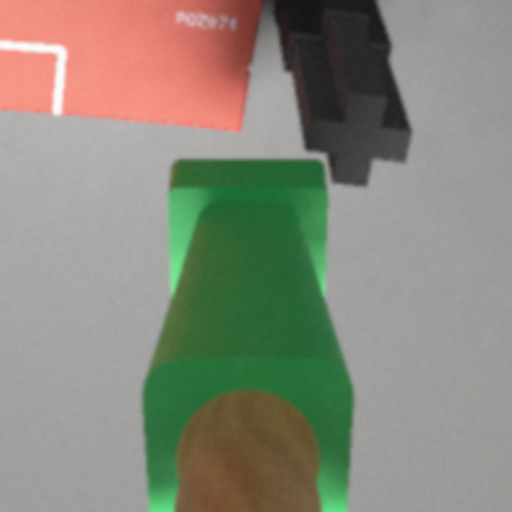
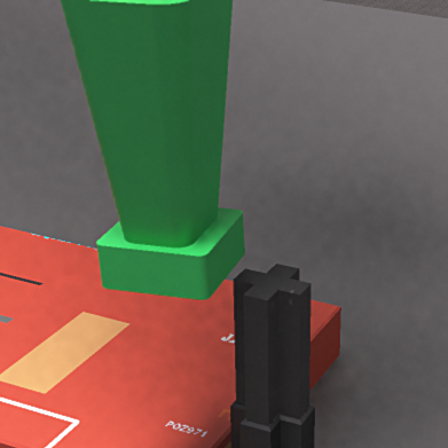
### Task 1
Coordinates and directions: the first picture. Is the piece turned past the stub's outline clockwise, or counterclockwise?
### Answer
counterclockwise
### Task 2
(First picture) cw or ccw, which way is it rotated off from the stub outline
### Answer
ccw
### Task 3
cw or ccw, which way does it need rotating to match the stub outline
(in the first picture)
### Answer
cw
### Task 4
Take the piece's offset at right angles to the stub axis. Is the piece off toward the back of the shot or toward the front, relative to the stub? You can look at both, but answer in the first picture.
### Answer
Toward the back
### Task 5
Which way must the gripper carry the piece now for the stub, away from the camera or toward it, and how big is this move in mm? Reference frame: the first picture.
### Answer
Toward the camera, 7.4 mm.
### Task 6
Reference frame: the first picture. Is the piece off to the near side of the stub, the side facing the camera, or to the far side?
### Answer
far
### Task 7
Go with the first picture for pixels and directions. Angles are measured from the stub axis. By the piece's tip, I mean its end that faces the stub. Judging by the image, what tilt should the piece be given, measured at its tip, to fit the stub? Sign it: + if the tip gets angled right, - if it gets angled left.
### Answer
-2°
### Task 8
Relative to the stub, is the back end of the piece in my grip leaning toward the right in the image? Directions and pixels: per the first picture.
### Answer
No
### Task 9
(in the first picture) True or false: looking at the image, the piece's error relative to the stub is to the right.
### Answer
False
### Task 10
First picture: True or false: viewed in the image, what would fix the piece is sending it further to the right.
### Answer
True
